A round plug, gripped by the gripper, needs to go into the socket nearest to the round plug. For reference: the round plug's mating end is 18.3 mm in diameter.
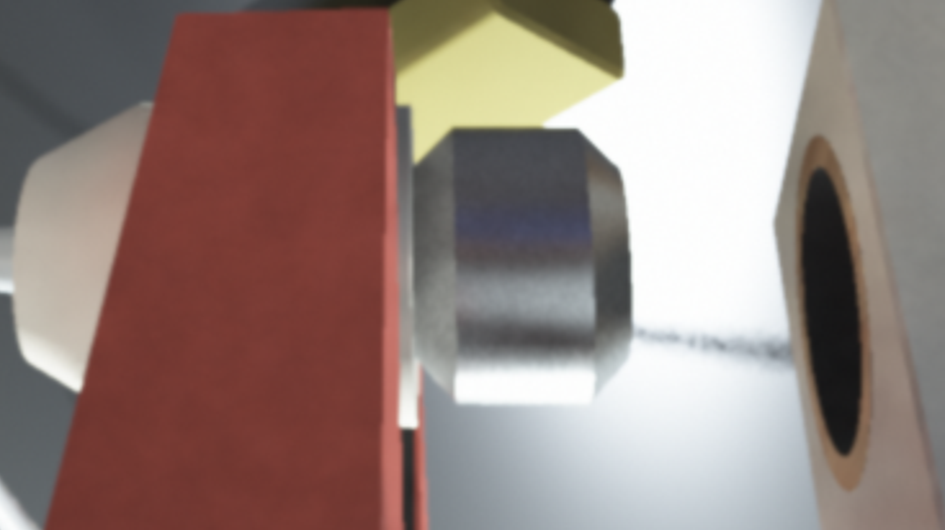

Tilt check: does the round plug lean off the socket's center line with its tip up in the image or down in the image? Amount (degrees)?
Down, 0.6°

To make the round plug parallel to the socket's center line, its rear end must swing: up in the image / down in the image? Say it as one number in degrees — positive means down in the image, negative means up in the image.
0.6

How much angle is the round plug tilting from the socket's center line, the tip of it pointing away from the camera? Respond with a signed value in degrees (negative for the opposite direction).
1.3

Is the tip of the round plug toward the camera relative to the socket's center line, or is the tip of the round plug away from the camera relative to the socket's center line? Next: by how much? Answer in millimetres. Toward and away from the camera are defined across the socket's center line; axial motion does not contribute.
Toward, 0.8 mm
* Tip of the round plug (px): (623, 262)
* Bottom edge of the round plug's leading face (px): (627, 361)
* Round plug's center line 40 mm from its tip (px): (40, 259)
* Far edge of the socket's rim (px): (804, 306)
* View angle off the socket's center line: 79.1°
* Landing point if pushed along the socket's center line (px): (828, 261)
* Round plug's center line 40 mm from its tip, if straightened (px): (43, 265)
